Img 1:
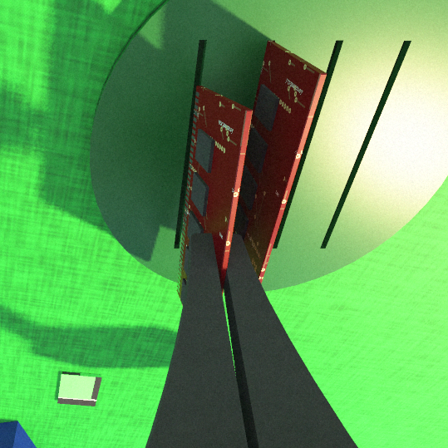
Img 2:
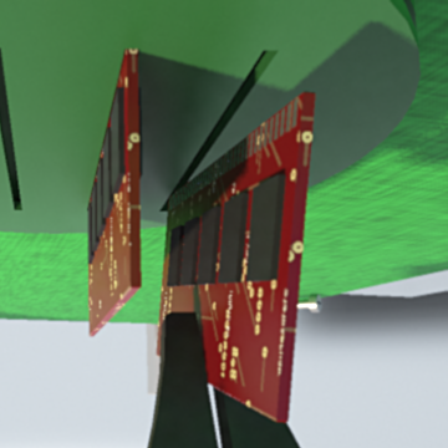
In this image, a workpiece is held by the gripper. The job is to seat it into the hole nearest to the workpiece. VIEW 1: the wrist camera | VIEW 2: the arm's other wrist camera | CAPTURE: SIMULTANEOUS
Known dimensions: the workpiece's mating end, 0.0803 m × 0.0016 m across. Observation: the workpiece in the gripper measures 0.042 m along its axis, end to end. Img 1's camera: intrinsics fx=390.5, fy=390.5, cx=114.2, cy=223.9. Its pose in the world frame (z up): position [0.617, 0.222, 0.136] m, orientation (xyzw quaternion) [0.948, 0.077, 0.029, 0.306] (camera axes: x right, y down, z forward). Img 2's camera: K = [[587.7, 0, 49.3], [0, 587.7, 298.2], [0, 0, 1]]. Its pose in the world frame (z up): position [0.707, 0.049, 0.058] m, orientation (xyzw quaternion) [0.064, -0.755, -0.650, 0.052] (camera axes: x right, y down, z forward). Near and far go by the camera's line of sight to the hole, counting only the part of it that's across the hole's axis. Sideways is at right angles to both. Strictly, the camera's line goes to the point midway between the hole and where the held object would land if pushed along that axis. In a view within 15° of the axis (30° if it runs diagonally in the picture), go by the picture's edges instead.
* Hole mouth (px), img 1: (187, 161)
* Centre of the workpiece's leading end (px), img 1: (187, 200)
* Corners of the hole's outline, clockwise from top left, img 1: (198, 44), (206, 44), (179, 246), (174, 246)
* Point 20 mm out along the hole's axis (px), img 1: (197, 190)
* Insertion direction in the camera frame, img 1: [-0.01, -0.58, 0.81]
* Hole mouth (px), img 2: (200, 156)
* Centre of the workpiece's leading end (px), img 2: (216, 162)
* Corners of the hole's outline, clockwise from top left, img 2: (260, 54), (275, 54), (168, 210), (160, 210)
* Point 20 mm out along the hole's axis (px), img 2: (203, 246)
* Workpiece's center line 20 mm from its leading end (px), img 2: (208, 265)
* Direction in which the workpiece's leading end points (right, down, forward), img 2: [0.08, -1.00, -0.01]
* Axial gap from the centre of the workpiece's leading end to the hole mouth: 6.4 mm
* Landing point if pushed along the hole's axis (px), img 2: (215, 131)
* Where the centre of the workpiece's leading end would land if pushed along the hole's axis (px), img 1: (184, 191)

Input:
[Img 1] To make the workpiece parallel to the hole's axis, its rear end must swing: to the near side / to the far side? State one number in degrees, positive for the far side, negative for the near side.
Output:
7

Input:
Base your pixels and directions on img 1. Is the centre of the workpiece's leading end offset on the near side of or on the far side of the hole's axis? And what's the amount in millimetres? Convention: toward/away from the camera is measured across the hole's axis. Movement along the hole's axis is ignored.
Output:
11.8 mm to the far side

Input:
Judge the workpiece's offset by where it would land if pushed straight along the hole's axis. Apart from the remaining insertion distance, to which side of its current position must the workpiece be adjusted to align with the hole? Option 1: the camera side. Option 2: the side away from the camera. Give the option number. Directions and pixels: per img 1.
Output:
1

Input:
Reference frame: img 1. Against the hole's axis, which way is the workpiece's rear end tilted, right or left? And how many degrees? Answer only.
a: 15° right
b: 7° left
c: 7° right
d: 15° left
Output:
c

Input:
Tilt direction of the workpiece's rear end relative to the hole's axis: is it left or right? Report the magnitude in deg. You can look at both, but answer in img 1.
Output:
7° right

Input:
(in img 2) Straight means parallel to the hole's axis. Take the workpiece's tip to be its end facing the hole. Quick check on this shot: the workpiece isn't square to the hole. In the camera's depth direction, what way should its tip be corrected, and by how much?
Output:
Away from the camera, 7°

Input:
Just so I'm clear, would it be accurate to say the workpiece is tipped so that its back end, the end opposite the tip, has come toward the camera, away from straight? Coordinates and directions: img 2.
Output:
No
